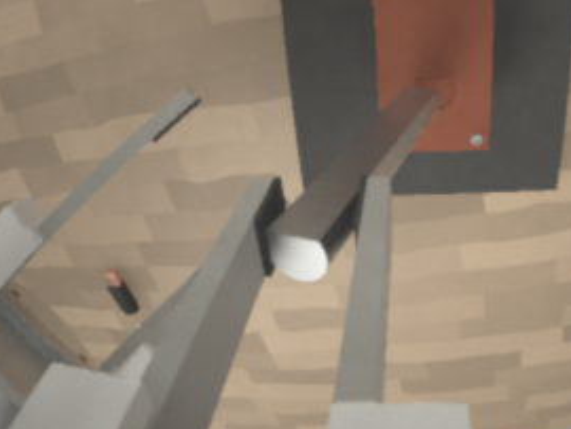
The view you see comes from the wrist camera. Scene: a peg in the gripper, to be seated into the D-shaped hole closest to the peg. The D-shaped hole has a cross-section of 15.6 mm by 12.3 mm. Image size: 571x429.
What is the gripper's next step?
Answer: Tilt the peg's tail end 17° to the right and 2° further from the camera, pivoting on its leading end. Move the peg 0.5 cm to the right and 0.1 cm further from the camera. Then push it straight in.
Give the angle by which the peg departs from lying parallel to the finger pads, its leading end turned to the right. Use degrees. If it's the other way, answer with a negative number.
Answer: 17
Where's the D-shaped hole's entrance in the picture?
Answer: (434, 90)
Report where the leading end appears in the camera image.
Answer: (421, 98)
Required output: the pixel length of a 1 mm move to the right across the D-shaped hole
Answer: 2.6
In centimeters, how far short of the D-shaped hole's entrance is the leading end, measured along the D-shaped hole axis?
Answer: 0.9 cm
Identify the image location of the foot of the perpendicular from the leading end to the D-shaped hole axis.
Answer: (435, 98)
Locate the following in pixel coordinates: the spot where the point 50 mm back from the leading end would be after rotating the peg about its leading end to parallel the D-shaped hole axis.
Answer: (426, 162)
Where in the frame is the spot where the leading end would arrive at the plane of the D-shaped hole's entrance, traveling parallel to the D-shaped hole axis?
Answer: (421, 90)
